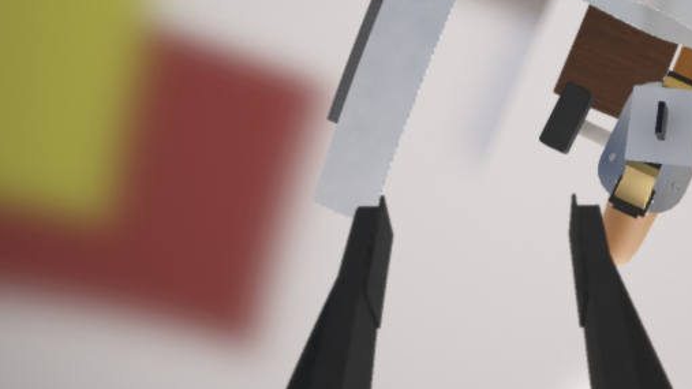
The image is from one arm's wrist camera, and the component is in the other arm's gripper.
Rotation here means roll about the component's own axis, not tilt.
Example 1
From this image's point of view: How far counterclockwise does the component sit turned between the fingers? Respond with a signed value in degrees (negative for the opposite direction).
18

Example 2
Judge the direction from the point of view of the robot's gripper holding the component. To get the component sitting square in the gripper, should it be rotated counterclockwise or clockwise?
counterclockwise
